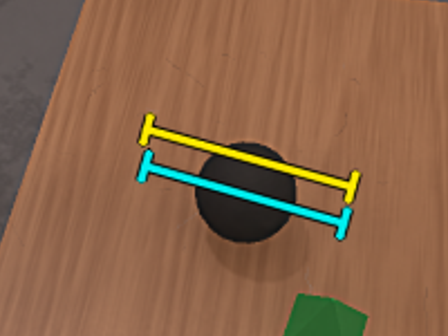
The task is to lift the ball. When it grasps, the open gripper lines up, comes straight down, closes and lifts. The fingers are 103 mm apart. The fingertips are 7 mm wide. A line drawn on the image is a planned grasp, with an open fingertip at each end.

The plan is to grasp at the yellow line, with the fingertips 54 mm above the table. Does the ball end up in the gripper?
No.
